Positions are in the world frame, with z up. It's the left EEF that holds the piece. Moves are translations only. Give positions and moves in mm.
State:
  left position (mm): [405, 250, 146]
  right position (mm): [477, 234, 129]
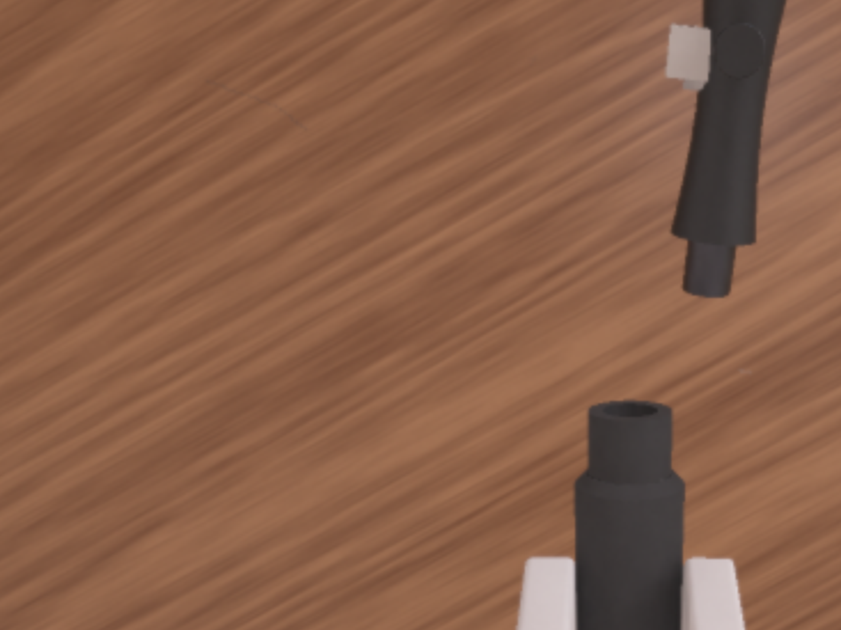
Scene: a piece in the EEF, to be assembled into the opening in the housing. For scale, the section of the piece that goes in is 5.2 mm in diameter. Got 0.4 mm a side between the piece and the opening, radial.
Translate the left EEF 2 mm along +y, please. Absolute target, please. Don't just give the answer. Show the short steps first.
Now at [405, 250, 146]
Move by [0, 2, 0]
x: 405 + 0 = 405
y: 250 + 2 = 252
z: 146 + 0 = 146
Answer: [405, 252, 146]
